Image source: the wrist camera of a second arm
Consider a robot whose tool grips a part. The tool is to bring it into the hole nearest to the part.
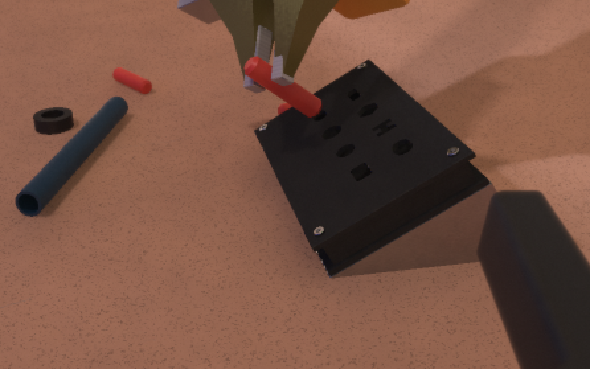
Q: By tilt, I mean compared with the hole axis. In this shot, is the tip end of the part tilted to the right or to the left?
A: It's tilted to the right.

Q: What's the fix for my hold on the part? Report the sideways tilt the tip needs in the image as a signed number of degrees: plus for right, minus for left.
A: -22°

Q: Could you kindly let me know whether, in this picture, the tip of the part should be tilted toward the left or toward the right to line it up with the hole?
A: The tip should be tilted toward the left.
